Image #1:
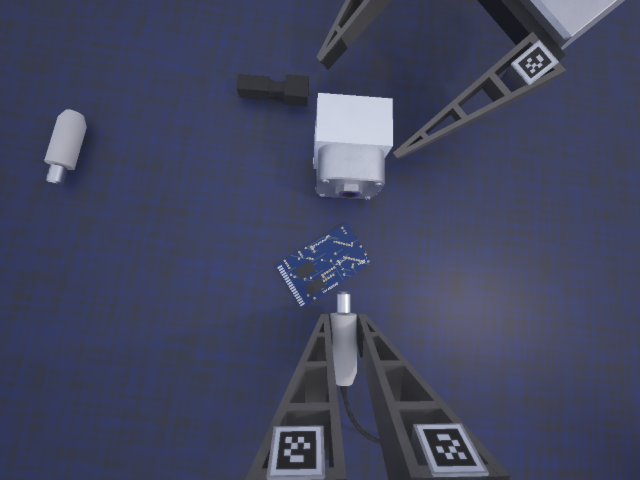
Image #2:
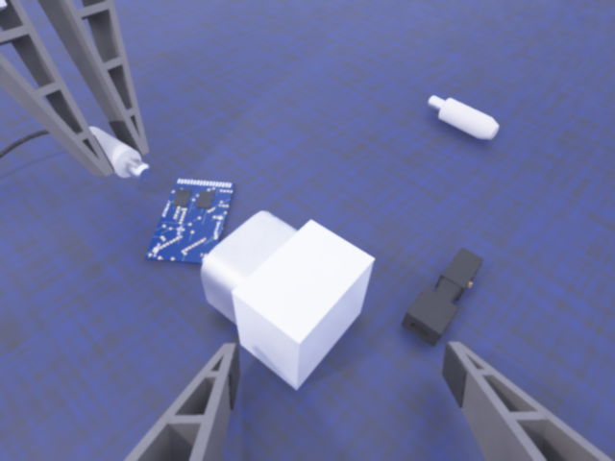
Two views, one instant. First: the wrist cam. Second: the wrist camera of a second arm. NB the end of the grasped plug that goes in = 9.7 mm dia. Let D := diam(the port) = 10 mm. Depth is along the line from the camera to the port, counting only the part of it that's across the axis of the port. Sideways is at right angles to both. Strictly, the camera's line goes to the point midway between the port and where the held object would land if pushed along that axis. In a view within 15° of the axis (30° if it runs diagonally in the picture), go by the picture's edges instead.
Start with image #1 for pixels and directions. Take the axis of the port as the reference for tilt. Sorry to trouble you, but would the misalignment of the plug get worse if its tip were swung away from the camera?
No

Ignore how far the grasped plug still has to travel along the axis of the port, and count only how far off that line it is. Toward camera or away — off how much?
6.2 mm toward the camera.

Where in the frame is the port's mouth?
(349, 194)

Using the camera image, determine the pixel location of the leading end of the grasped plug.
(343, 291)

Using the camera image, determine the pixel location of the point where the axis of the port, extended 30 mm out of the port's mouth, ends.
(348, 237)

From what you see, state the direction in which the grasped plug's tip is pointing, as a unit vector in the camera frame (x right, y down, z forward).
[0.01, -0.99, 0.13]

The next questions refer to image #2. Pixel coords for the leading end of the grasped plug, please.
(145, 174)

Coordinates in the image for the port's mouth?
(230, 247)

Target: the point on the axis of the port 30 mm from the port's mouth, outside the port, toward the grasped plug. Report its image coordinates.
(188, 217)

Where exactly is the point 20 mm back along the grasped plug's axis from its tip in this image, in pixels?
(121, 159)

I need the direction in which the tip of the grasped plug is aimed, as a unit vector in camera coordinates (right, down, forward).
[0.80, 0.45, -0.39]

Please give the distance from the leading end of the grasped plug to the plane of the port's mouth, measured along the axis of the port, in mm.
66.4 mm

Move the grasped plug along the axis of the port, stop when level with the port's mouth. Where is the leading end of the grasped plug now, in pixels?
(234, 235)

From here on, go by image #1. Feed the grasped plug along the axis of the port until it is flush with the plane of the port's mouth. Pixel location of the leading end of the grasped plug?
(345, 191)
